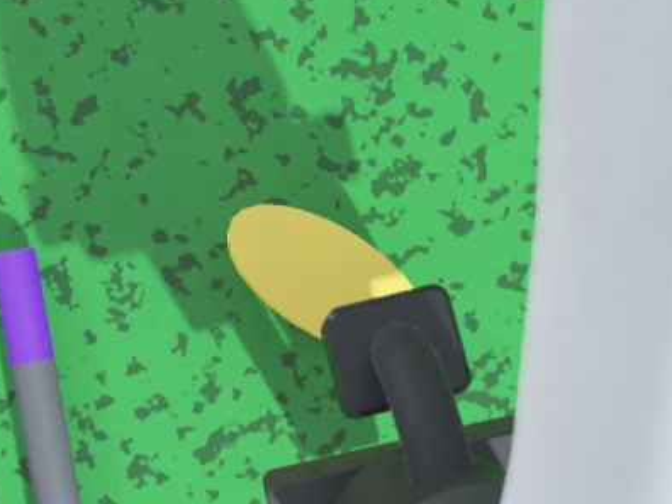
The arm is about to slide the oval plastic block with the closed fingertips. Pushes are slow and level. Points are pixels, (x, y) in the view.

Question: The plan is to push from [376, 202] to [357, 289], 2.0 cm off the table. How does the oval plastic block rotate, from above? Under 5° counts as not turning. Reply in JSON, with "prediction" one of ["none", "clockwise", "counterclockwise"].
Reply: {"prediction": "clockwise"}
